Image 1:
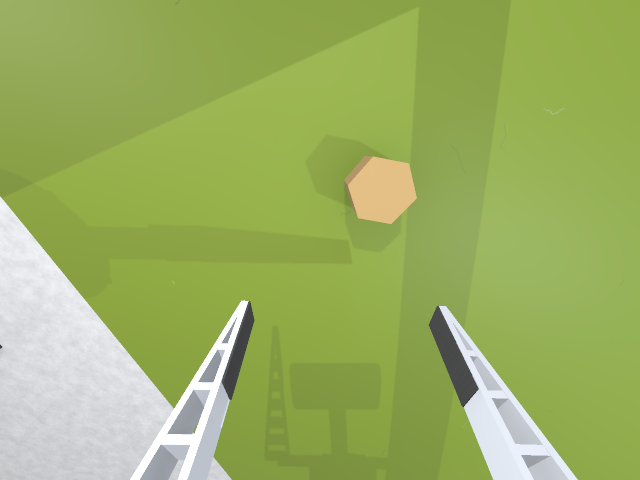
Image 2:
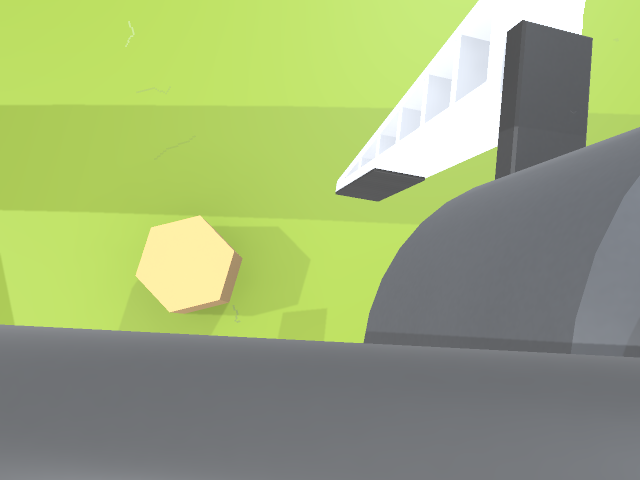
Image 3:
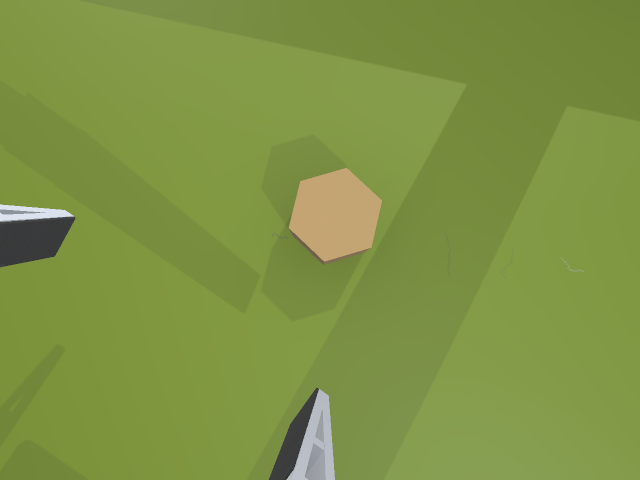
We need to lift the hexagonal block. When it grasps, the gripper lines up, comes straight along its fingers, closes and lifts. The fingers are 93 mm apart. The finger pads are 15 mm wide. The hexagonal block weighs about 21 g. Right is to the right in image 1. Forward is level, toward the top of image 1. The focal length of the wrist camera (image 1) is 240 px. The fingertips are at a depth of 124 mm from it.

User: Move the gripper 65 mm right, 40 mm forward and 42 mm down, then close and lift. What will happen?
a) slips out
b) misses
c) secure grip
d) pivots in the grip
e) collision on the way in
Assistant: e

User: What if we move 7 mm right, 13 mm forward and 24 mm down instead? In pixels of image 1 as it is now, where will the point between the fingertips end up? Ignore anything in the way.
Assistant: (352, 269)

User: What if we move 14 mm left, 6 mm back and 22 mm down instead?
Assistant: (316, 299)
